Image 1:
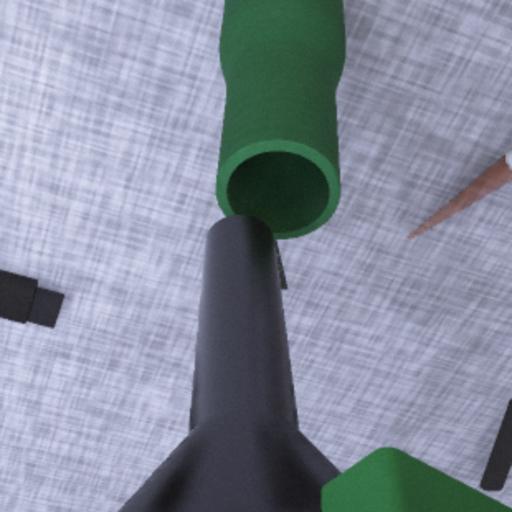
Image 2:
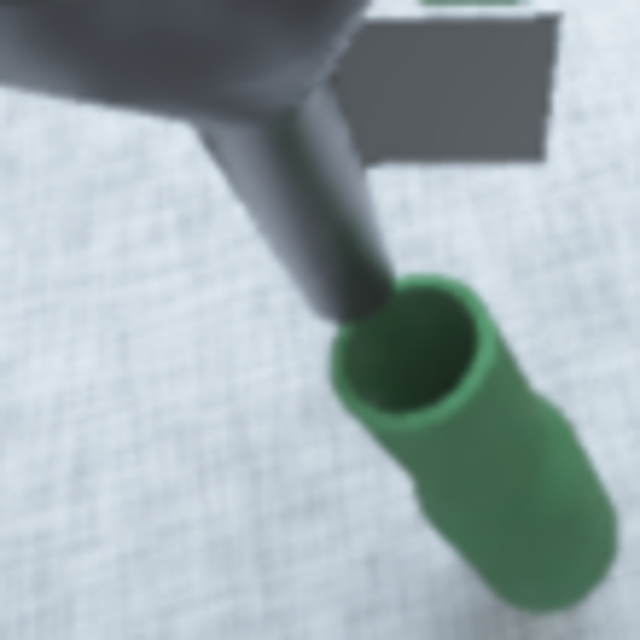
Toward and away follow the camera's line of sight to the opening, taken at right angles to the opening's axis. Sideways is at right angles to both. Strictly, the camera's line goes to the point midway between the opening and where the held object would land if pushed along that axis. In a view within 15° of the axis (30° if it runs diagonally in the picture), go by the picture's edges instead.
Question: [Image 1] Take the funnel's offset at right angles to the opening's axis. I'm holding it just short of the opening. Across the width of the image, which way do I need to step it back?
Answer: To the right.
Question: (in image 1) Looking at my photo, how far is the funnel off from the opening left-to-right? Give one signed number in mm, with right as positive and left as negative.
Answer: -6 mm
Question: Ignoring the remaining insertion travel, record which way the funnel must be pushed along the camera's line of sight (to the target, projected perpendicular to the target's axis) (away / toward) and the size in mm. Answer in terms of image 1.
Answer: Toward, 2 mm
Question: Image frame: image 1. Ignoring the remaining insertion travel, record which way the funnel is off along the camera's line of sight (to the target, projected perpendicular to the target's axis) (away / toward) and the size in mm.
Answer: Away, 2 mm
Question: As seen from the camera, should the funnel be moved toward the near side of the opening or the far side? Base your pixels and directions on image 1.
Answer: near
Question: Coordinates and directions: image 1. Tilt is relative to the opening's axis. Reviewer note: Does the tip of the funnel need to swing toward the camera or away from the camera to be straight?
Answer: The tip needs to swing 6° toward the camera.
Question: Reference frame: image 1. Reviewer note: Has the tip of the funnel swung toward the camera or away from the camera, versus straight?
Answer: The tip has swung 6° away from the camera.
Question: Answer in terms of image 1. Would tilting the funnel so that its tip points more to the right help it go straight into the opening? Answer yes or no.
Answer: yes
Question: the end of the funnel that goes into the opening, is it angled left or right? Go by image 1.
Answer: left
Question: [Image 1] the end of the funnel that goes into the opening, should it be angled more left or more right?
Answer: right
